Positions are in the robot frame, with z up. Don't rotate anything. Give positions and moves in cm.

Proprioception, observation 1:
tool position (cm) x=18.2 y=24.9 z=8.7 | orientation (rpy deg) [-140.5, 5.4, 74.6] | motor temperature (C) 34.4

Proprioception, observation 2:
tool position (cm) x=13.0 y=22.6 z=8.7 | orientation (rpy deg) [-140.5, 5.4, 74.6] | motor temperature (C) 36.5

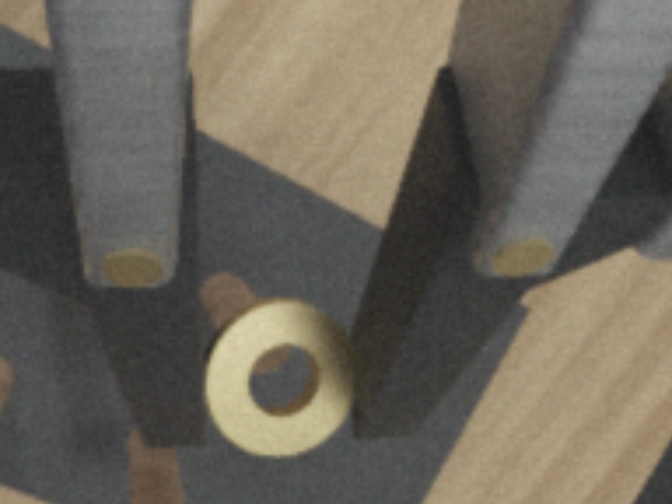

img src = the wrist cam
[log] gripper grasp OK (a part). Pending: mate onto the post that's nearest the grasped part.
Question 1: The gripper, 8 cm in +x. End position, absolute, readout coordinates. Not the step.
x=21.0 y=22.6 z=8.7
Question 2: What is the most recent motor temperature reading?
36.5 C
